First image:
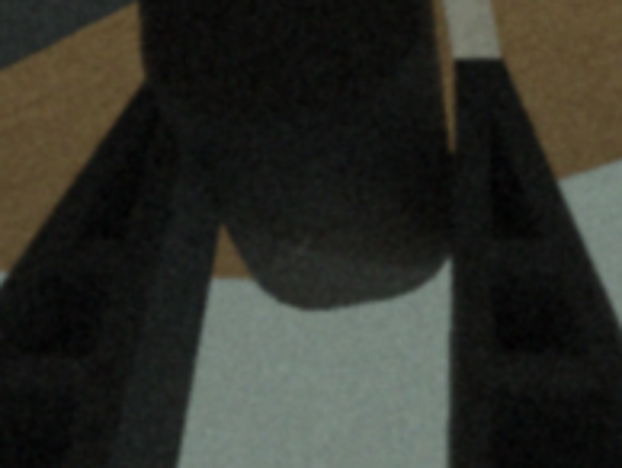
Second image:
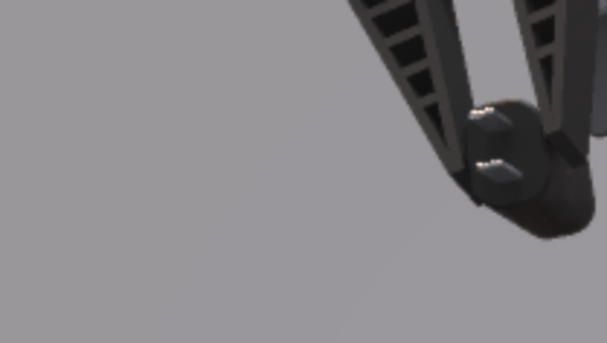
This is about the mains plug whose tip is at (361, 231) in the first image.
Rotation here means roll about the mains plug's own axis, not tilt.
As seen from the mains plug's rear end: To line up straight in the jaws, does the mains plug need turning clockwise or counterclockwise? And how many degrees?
9° clockwise
